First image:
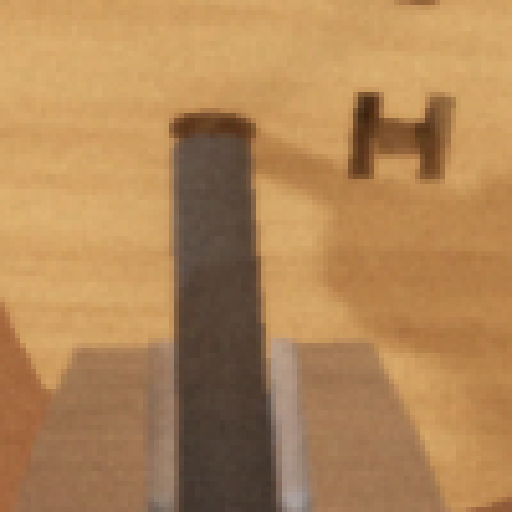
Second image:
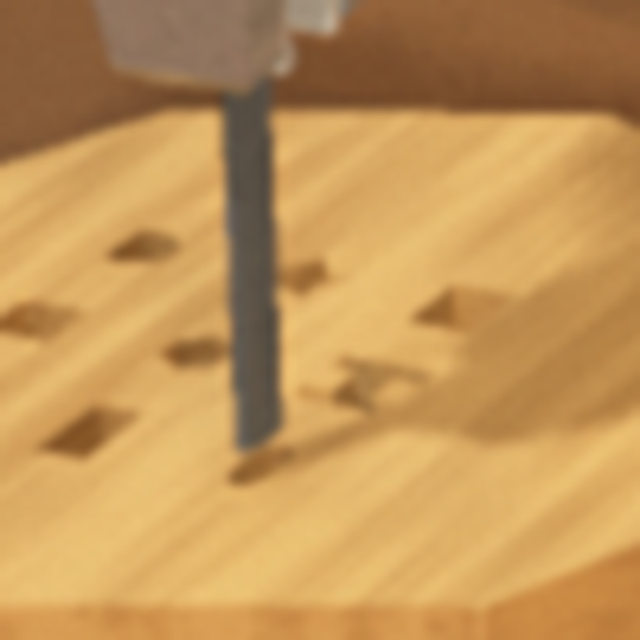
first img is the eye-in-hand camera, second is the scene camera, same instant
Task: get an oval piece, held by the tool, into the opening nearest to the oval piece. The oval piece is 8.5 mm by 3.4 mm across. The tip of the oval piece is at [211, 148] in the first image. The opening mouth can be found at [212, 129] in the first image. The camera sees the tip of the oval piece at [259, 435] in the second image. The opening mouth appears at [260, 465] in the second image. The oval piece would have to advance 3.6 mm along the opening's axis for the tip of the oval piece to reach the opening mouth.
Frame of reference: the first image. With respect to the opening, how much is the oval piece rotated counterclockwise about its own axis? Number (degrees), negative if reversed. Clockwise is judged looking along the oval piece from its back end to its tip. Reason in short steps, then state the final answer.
Across its tip, its midline runs from [172, 149] to [250, 147]
Matched to the opening, that would run from [172, 146] to [250, 150]
So it's rolled about 4° counterclockwise
Final answer: 4
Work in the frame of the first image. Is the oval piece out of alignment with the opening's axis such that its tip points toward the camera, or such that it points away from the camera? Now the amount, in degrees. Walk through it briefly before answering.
Tip at [211, 148]
50 mm back along its center line: [225, 454]
If it were straight, that would be at [220, 438]
The difference has a component of 16.9 px away from the camera
At about 9.09 px/mm, that's 16.9 / 9.09 = 1.9 mm
Its back end leans asin(1.9 / 50) = 2° that way, so its tip points toward the camera
Final answer: Toward, 2 deg
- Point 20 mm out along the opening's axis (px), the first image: [216, 228]
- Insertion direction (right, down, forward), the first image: [-0.01, -0.43, 0.90]
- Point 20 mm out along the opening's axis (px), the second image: [245, 284]
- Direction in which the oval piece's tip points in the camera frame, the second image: [-0.06, 0.89, 0.46]
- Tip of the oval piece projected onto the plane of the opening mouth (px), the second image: [261, 467]
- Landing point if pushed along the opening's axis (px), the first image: [210, 131]
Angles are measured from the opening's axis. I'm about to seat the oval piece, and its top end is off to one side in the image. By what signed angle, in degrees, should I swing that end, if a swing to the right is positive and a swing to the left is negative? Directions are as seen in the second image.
-2°
